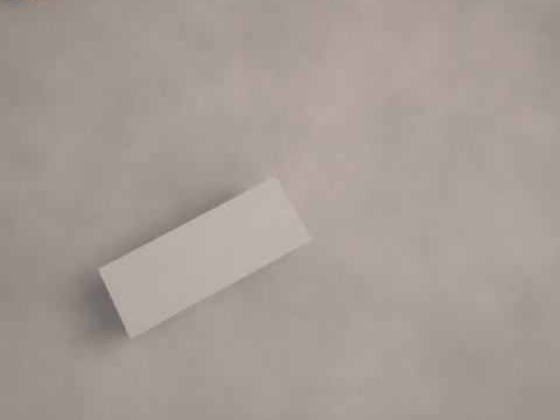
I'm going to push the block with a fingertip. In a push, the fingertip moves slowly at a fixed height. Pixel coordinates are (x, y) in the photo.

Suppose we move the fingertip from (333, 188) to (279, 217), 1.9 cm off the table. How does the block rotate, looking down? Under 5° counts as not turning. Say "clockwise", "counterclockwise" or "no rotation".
no rotation
